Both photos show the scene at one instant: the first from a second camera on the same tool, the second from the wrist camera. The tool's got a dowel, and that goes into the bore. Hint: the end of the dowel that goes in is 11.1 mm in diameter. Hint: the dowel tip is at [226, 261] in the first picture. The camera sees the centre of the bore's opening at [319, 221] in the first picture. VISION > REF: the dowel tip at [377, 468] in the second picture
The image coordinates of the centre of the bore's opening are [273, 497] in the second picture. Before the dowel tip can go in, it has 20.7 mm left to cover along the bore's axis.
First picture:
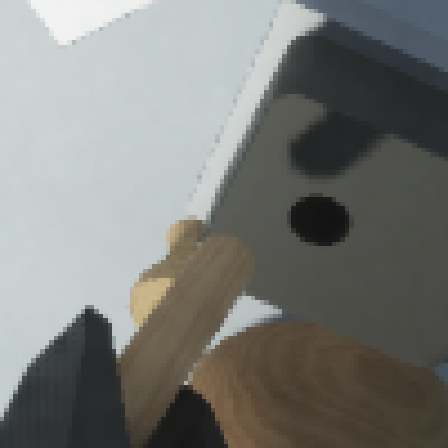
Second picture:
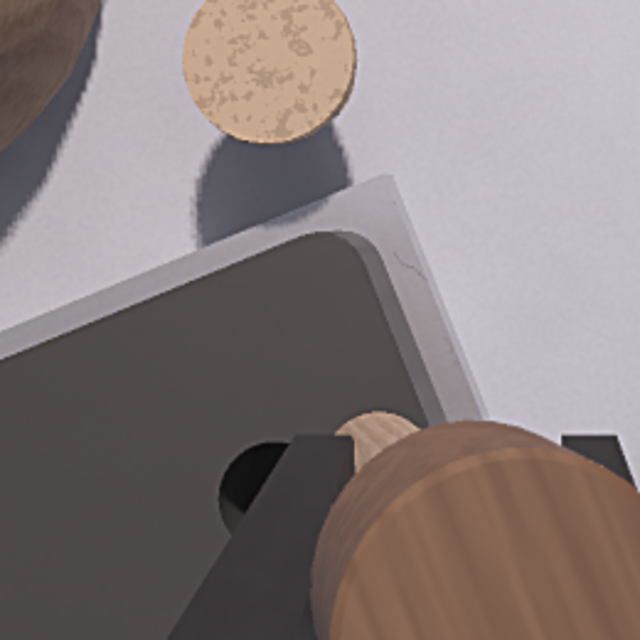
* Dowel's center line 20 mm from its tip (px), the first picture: [182, 324]
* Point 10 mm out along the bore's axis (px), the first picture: [311, 254]
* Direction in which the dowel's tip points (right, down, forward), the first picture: [0.42, -0.44, 0.79]
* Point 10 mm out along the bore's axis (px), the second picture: [258, 512]
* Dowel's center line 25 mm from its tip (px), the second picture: [403, 500]
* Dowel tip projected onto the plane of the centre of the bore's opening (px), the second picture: [395, 442]
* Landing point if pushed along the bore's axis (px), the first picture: [248, 192]

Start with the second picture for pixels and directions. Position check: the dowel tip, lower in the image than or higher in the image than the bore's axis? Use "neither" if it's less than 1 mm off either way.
Higher

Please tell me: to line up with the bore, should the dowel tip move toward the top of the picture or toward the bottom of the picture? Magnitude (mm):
6.1 mm down

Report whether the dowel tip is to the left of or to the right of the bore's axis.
Right

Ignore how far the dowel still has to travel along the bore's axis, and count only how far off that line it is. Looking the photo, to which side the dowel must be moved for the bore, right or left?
Left

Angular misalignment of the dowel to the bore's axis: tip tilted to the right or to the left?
Left

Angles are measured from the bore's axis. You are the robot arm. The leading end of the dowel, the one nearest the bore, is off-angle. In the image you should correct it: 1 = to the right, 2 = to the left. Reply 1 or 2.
1

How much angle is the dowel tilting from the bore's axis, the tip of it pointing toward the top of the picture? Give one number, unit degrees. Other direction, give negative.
-2

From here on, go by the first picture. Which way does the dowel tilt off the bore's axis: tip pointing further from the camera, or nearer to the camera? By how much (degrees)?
4° further

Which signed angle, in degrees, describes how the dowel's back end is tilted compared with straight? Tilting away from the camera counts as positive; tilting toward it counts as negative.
-4°
